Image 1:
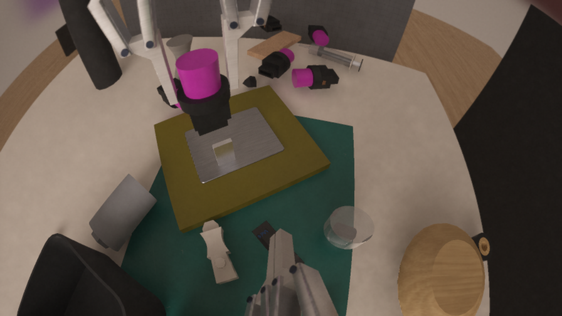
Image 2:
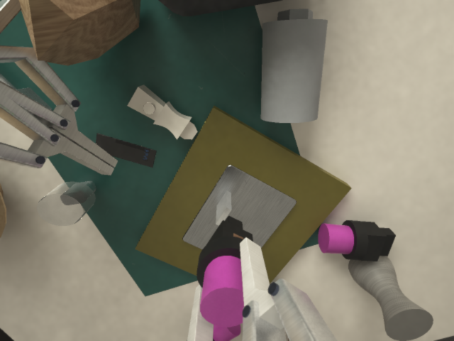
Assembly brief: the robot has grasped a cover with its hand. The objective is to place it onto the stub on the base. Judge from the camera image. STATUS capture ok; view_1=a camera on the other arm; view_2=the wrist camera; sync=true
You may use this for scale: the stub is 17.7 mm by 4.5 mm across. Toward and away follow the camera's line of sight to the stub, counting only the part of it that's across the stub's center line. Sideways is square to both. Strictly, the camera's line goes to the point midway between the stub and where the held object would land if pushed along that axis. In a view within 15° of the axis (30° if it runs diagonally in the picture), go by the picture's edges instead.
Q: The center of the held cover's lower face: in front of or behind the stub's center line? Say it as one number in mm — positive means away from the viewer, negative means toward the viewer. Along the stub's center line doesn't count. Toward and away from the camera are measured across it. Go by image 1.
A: 0
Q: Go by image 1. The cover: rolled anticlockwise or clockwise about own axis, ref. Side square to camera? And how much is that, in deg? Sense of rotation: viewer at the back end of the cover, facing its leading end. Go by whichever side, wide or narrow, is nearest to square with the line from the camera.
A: Anticlockwise, 7°
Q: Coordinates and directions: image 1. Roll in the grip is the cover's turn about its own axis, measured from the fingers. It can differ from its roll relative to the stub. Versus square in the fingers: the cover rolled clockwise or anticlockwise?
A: Anticlockwise
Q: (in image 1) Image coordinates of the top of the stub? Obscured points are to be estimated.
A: [222, 143]
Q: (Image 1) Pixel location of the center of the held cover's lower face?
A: [212, 126]
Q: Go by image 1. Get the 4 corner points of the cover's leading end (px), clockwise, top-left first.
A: [196, 127], [223, 116], [228, 125], [199, 136]
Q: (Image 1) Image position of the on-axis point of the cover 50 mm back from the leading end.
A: [199, 74]
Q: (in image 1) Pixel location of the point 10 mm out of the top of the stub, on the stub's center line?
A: [220, 135]
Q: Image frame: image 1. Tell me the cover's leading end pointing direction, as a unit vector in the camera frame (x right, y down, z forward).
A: [-0.06, 0.56, 0.82]
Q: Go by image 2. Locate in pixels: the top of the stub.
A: [223, 217]
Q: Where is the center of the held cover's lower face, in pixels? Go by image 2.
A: [226, 231]
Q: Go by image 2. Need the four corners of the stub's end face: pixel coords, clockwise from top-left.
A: [226, 207], [231, 210], [220, 226], [215, 224]
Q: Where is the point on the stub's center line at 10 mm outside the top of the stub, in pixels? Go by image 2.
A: [223, 224]
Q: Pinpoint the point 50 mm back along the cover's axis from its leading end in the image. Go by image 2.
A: [226, 287]
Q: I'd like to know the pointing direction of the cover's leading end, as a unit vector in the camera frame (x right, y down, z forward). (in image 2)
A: [0.00, -0.39, 0.92]
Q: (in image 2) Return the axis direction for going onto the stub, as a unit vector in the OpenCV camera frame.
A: [0.00, -0.39, 0.92]
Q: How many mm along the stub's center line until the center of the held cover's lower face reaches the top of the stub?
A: 24 mm
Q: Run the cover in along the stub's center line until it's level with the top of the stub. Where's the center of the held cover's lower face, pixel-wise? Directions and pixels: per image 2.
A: [226, 212]
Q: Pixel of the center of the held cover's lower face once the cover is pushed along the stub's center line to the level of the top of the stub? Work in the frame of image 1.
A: [216, 144]
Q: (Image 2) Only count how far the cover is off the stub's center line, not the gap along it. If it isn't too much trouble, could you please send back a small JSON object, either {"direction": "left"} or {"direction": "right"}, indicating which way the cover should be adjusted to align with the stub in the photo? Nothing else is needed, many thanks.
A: {"direction": "left"}
